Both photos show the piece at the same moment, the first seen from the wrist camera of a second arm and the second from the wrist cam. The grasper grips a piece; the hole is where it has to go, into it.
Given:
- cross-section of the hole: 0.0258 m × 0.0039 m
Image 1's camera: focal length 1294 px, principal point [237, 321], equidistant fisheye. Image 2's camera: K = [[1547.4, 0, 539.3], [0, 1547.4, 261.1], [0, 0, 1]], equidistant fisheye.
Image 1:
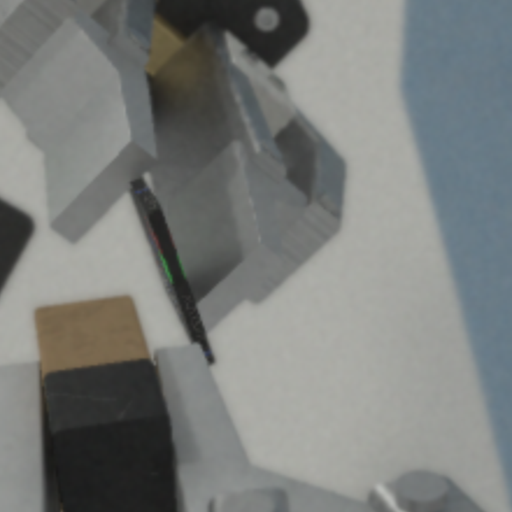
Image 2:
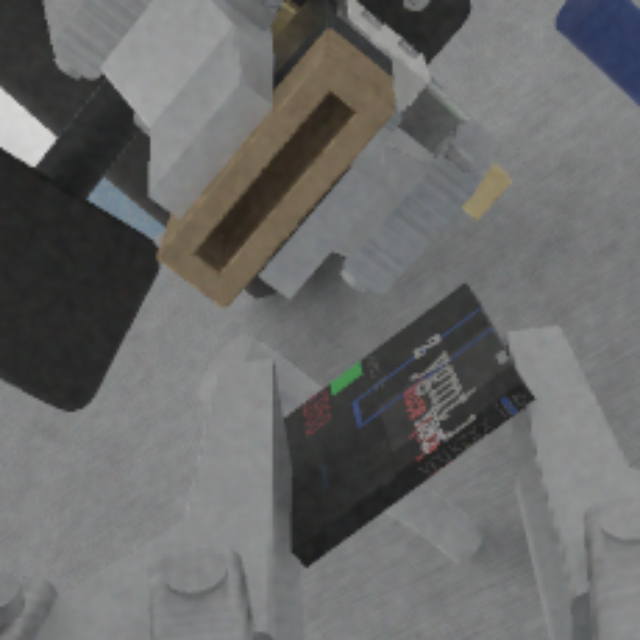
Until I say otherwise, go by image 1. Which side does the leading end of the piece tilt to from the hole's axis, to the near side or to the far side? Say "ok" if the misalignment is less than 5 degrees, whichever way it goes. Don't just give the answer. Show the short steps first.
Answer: Leading end at [182, 290]
30 mm back along its center line: [148, 225]
If it were straight, that would be at [148, 200]
The difference has a component of 23.0 px to the far side
At about 5.81 px/mm, that's 23.0 / 5.81 = 4.0 mm
Its rear end leans asin(4.0 / 30) = 8° that way, so its leading end points to the near side
Answer: near side
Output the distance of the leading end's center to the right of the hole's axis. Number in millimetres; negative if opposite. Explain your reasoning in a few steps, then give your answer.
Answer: Leading end at [182, 290], hole at [96, 425]
Gap along the axis ≈ 29.3 mm
Pushed straight in, it lands at [227, 408]
Its miss has a component of 130.2 px right
Scale that way ≈ 8.78 px/mm
Offset = 130.2 / 8.78 = 14.8 mm
Answer: 14.8
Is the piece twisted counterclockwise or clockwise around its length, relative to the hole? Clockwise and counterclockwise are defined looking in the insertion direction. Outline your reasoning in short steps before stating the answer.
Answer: Across its leading end, its midline runs from [175, 293] to [190, 287]
Matched to the hole, that would run from [175, 291] to [190, 289]
So it's rolled about 14° clockwise
Answer: clockwise
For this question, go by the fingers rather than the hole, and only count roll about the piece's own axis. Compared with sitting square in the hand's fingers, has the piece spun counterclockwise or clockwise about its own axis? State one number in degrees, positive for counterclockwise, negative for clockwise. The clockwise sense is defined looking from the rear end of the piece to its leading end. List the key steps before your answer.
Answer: Across its leading end, its midline runs from [175, 293] to [190, 287]
Square in the fingers, that would run from [177, 296] to [187, 284]
So it's rolled about 30° counterclockwise
Answer: 30
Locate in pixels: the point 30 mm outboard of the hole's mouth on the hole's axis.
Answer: [70, 300]
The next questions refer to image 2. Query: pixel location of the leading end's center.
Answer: [377, 359]
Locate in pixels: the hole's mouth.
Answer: [273, 184]
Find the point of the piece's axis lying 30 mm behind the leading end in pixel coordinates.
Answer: [409, 468]
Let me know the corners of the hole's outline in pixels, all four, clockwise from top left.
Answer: [330, 92], [356, 113], [219, 274], [193, 254]
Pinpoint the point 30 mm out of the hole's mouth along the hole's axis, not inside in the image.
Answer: [257, 276]
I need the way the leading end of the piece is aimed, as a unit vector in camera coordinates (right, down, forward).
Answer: [-0.19, -0.24, 0.95]
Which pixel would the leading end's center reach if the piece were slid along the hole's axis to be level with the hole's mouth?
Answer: [374, 259]
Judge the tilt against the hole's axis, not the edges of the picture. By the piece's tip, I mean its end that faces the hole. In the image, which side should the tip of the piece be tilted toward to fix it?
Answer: Right
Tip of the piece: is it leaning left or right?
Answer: Left.
